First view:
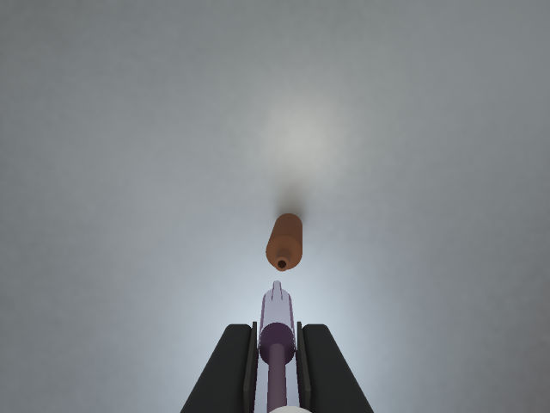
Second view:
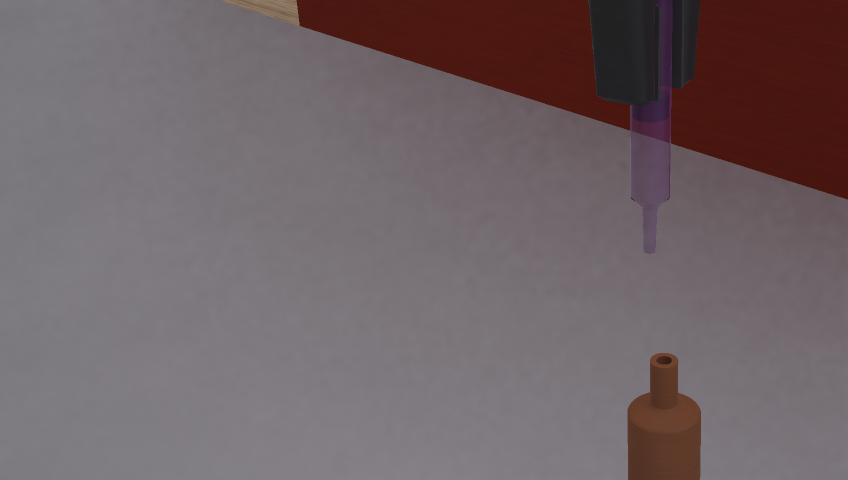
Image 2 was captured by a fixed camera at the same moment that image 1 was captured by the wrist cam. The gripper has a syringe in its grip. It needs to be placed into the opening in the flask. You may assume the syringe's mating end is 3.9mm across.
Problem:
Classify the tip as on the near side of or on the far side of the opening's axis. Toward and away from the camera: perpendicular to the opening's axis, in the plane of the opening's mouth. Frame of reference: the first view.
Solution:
Near side
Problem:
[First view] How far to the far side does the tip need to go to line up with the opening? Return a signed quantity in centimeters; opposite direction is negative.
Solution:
+0.45
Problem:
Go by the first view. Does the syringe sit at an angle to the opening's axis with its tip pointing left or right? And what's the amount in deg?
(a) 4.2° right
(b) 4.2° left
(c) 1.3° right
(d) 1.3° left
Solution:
b
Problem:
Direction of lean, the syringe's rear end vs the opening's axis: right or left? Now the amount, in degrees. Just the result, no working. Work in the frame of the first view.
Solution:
Right, 4.2°
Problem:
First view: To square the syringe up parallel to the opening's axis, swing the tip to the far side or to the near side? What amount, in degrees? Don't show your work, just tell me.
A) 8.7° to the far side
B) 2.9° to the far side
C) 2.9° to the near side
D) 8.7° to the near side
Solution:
C
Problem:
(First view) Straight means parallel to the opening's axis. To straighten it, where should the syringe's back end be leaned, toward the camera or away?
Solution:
It should be leaned away from the camera.
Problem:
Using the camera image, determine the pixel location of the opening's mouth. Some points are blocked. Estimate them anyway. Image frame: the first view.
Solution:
(281, 264)
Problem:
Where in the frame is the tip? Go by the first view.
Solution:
(277, 284)
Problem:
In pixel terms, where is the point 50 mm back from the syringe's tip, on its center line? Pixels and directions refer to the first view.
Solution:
(277, 367)
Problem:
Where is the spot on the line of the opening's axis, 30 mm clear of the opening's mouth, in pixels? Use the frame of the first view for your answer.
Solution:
(277, 291)
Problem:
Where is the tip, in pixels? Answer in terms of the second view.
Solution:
(649, 251)
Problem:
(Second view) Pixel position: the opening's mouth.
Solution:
(664, 360)
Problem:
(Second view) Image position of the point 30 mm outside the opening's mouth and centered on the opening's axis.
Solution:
(664, 264)
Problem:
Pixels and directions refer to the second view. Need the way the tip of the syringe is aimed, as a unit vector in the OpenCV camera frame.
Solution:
[0.06, 0.92, 0.40]
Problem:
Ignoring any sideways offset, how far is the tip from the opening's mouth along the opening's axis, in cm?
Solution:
3.26 cm
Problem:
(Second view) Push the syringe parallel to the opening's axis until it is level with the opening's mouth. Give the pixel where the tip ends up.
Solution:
(650, 355)
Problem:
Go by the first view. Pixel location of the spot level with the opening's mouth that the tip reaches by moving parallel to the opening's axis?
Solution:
(282, 255)
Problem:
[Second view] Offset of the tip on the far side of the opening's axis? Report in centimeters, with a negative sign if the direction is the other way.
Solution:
+0.25
